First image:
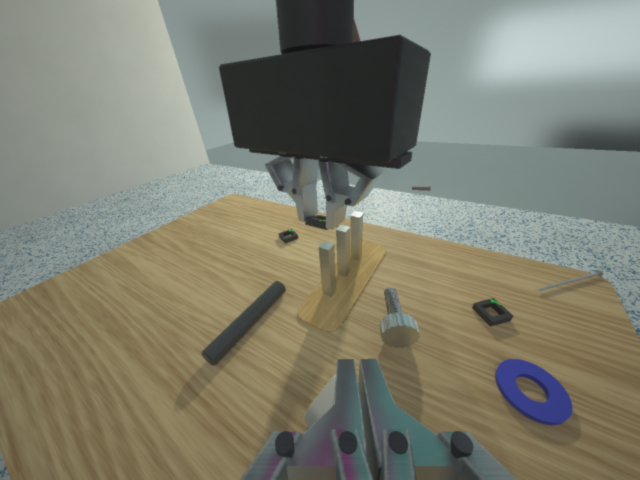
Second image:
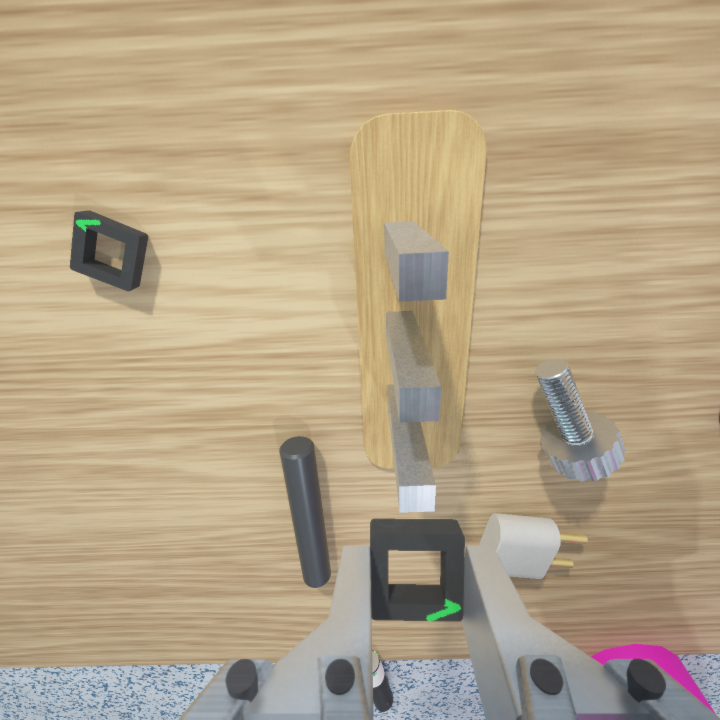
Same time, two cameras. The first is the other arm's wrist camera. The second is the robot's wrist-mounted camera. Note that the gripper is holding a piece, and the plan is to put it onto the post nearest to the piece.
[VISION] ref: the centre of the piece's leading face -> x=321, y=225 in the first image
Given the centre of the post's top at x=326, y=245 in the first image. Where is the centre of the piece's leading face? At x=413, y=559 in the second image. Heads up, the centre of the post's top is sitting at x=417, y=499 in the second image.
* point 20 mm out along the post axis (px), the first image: x=325, y=225
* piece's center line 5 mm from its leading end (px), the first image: x=322, y=219
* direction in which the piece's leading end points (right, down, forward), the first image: [-0.11, 0.96, 0.27]
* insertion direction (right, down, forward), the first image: [0.07, 0.83, 0.55]
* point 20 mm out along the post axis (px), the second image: x=428, y=563
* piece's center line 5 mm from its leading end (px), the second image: x=416, y=573
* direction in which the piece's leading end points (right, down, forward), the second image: [0.03, -0.10, 0.99]
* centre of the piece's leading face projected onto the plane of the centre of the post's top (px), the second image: x=405, y=498
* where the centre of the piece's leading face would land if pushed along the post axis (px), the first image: x=323, y=244

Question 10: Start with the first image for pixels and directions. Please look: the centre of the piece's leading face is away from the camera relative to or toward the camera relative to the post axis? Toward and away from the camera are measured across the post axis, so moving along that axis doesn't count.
away

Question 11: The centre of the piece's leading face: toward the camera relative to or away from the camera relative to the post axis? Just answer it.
away

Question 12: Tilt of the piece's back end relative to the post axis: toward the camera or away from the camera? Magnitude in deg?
18° away

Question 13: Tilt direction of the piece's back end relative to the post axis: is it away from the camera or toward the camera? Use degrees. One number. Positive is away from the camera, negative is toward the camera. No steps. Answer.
+18

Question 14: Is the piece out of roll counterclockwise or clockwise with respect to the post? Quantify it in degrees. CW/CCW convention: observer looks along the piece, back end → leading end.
2° clockwise

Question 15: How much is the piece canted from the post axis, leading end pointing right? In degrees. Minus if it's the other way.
-10

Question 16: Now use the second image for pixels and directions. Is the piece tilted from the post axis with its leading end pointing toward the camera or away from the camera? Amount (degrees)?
20° away
